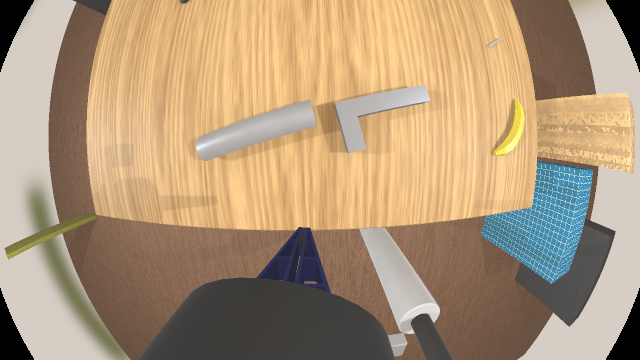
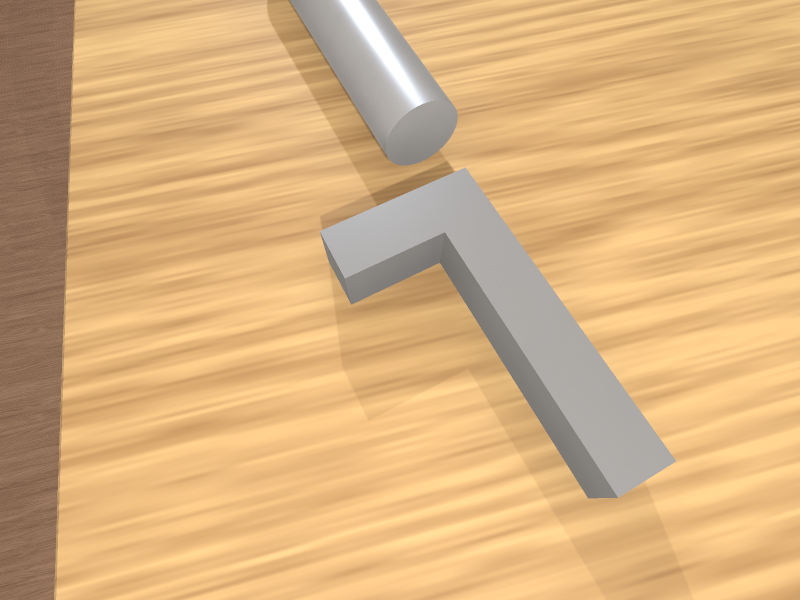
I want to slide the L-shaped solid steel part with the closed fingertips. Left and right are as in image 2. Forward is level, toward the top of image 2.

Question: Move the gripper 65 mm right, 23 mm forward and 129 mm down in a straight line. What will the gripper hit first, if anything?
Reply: Nothing
